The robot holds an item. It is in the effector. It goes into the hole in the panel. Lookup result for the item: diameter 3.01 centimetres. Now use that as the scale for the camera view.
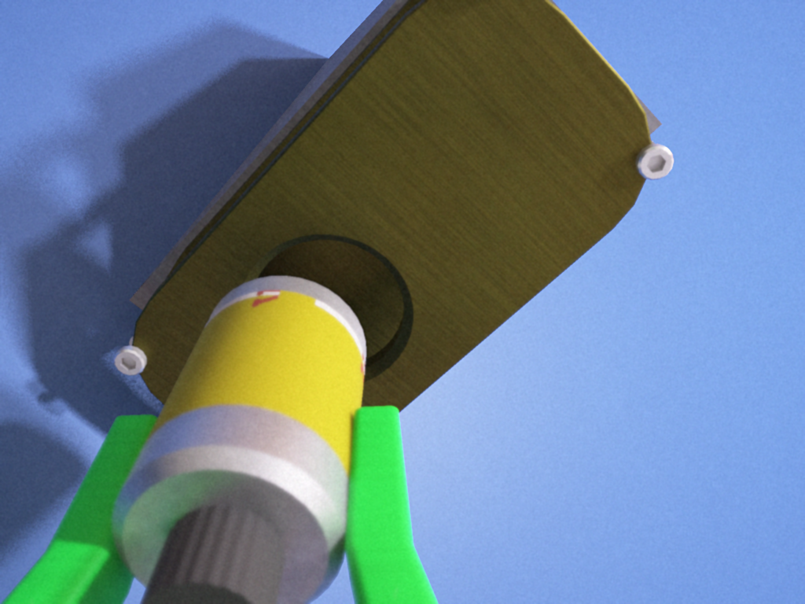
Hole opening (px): x=326, y=315
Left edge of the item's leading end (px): x=219, y=326
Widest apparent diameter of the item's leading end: 138 px
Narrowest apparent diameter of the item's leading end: 117 px
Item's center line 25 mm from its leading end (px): x=264, y=420
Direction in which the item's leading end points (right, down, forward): [0.01, -0.45, 0.89]
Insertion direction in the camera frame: [0.01, -0.45, 0.89]
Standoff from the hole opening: 14.4 mm
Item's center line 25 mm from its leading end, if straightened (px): x=264, y=420
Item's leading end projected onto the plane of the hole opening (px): x=297, y=309

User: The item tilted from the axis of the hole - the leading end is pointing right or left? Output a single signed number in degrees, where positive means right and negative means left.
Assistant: 0

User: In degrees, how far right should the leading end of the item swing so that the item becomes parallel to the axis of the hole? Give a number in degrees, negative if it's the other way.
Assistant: 0
